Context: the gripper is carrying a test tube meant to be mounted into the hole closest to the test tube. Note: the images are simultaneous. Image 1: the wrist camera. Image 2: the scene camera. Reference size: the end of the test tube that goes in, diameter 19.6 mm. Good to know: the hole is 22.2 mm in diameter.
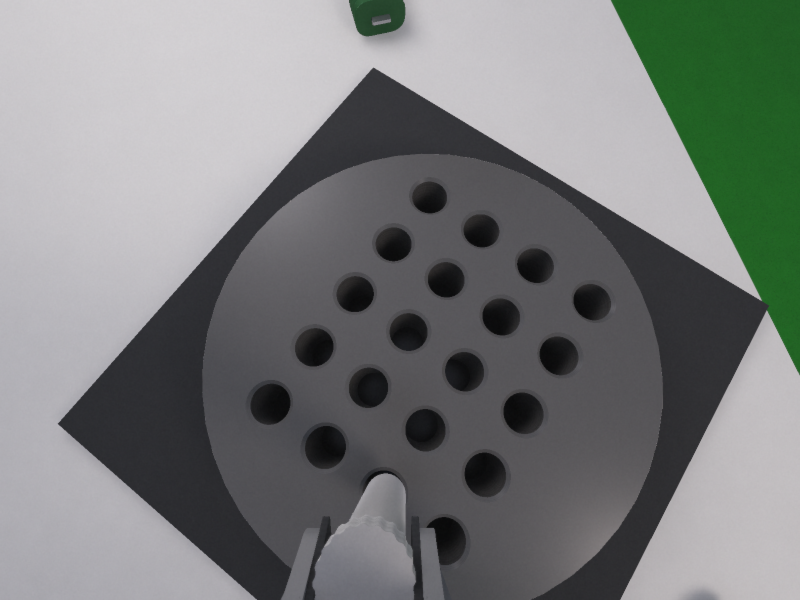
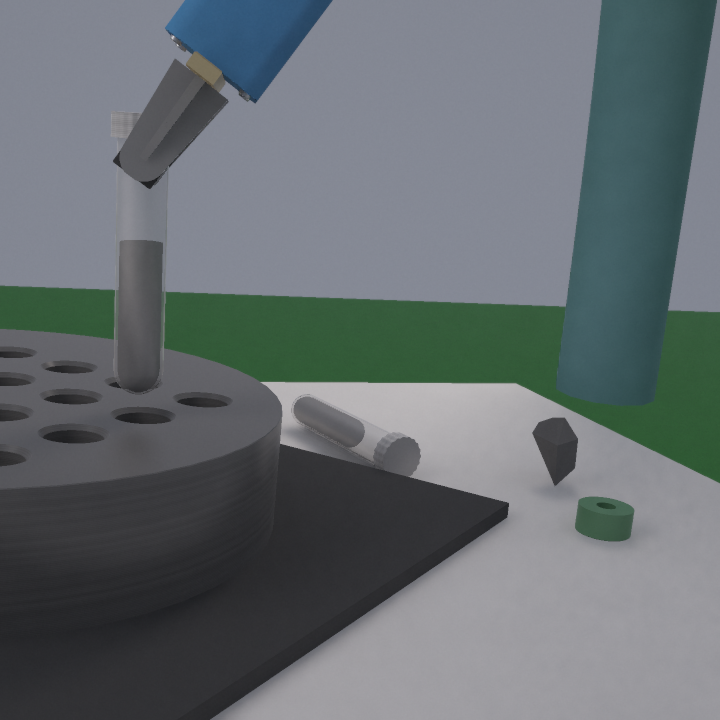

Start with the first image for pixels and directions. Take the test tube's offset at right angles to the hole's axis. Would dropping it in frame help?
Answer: Yes

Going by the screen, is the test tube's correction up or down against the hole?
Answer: The correction is down on the screen.

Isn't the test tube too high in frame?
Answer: Yes

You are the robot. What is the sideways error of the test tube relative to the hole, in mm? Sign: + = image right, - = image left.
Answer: +1.9 mm

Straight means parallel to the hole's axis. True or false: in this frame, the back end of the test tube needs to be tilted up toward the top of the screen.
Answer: False

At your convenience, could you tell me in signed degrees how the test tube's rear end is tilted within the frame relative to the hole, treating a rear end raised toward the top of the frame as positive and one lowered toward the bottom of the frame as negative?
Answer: +2°
